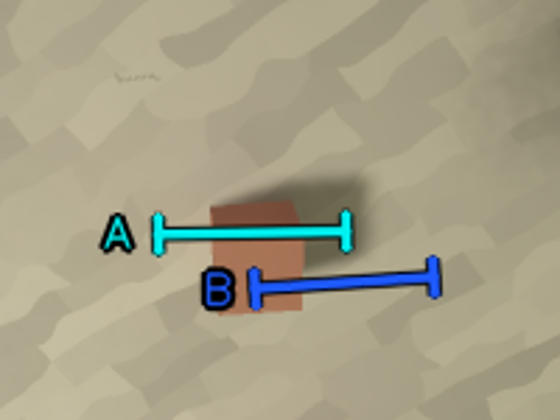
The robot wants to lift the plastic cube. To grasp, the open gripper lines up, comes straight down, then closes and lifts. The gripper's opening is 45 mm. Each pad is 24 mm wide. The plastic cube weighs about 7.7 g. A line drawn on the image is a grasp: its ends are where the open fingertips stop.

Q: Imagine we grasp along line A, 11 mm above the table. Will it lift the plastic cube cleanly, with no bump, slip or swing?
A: Yes.
